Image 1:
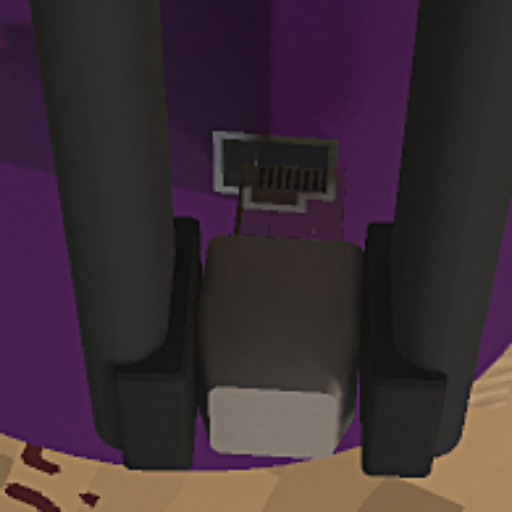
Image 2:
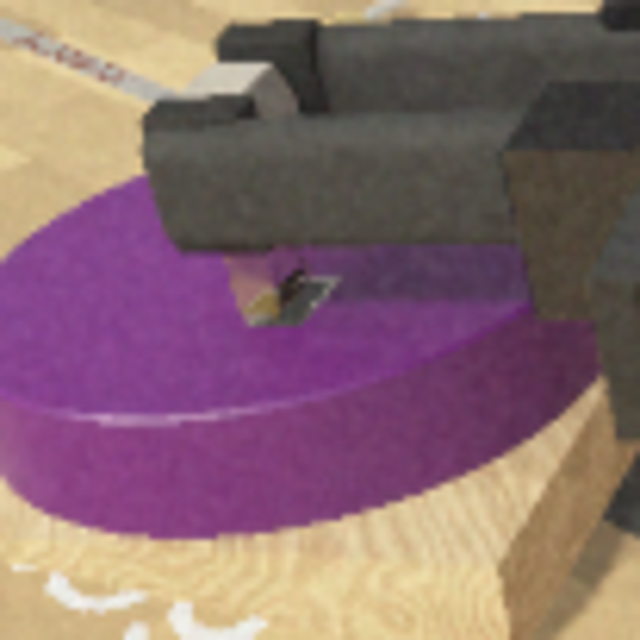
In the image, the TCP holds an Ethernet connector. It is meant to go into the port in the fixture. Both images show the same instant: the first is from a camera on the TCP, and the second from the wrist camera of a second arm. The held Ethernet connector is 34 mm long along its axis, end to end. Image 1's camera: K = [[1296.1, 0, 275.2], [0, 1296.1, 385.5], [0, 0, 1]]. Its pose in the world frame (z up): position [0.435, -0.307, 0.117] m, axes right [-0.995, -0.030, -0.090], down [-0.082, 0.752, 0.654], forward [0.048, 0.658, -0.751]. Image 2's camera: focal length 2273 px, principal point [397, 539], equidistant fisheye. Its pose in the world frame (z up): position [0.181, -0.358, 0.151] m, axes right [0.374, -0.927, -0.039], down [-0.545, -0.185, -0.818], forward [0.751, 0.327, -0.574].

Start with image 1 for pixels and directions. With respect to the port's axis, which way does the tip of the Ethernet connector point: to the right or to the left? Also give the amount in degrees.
left, 1 degree
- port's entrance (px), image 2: [292, 302]
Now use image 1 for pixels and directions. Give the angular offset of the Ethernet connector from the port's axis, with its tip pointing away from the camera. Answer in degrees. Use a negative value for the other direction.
1
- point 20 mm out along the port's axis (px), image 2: [263, 178]
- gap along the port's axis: 2.2 mm
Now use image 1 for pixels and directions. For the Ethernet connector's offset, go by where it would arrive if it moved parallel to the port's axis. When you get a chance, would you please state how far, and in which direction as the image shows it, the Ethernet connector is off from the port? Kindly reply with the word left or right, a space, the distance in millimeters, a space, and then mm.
right 2.4 mm
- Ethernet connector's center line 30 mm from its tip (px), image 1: [275, 389]
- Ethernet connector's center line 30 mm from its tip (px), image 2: [230, 109]
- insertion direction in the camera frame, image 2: [0.19, 0.84, 0.51]
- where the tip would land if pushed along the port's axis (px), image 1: [295, 175]
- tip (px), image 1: [293, 187]
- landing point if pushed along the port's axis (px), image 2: [279, 310]
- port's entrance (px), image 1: [274, 166]
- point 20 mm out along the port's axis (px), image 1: [256, 292]
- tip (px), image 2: [276, 296]
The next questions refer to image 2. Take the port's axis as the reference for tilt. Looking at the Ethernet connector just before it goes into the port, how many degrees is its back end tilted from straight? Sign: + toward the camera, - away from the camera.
+2°
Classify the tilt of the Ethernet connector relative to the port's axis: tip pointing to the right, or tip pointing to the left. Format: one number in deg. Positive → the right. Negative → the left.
0
